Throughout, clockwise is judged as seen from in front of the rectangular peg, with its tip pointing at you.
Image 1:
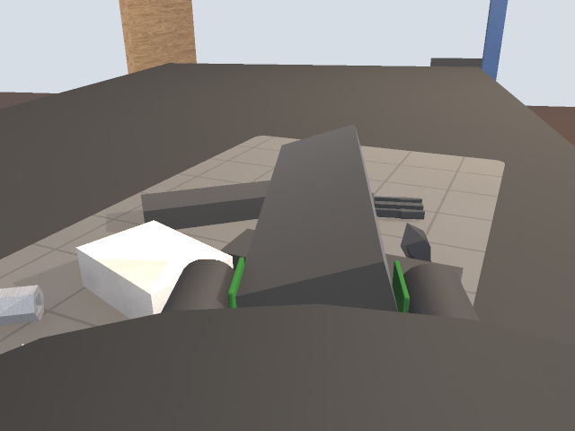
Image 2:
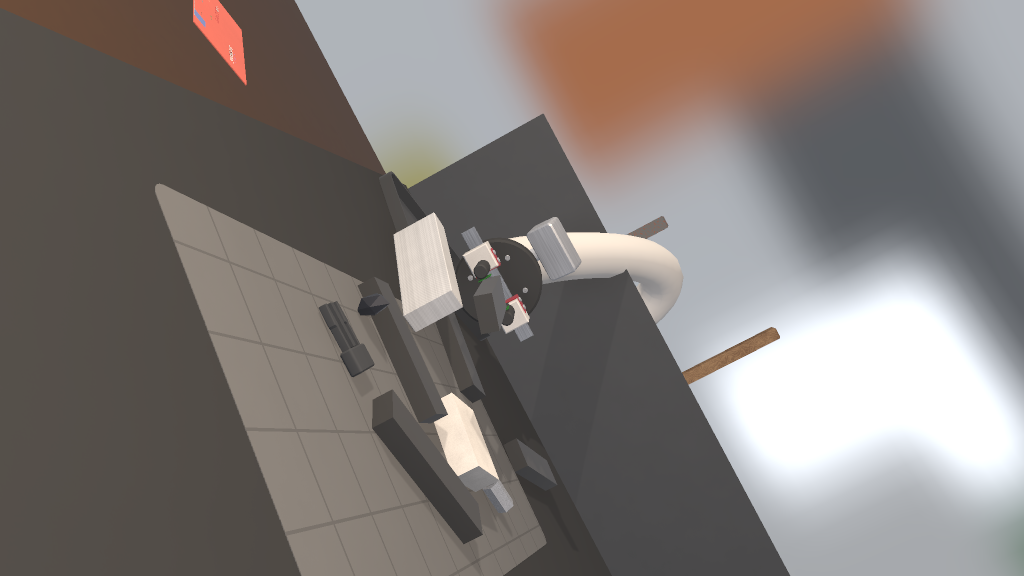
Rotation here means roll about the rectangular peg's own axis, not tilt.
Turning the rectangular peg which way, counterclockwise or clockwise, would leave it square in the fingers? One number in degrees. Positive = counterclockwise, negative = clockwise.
17
